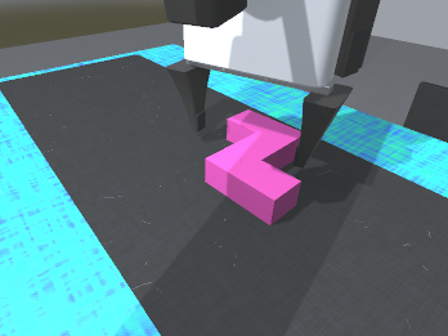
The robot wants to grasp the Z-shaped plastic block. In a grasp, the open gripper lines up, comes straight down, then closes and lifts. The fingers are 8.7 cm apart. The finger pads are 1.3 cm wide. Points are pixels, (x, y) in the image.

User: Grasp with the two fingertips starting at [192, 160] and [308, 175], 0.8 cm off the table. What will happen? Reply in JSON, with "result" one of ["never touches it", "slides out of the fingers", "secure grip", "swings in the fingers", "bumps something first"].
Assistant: {"result": "secure grip"}
